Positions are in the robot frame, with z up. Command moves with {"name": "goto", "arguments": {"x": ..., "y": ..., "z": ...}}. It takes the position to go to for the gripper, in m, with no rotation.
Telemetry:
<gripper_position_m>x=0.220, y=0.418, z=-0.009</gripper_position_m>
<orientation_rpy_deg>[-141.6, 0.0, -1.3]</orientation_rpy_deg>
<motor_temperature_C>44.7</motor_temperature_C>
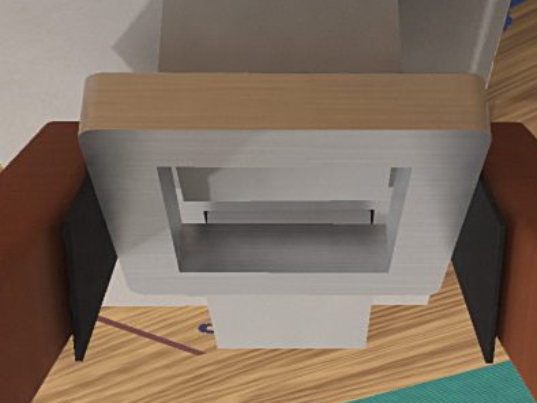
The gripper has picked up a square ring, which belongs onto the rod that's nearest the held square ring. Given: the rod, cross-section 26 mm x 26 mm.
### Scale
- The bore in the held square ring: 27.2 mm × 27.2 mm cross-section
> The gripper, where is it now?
x=0.220, y=0.418, z=-0.009
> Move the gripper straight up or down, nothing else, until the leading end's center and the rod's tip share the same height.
{"name": "goto", "arguments": {"x": 0.220, "y": 0.418, "z": -0.009}}
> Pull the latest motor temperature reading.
44.7 C
